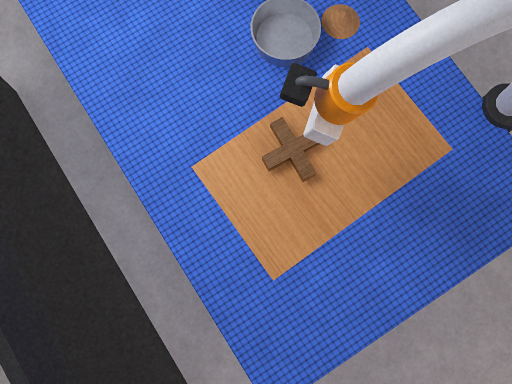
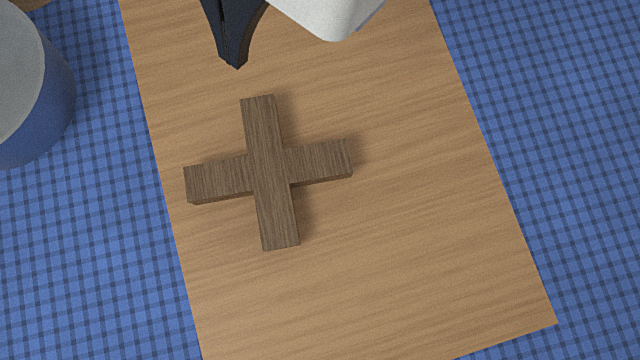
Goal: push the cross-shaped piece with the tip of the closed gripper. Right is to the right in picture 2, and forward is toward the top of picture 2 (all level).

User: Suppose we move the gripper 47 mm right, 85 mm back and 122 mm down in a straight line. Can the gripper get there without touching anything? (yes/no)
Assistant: yes
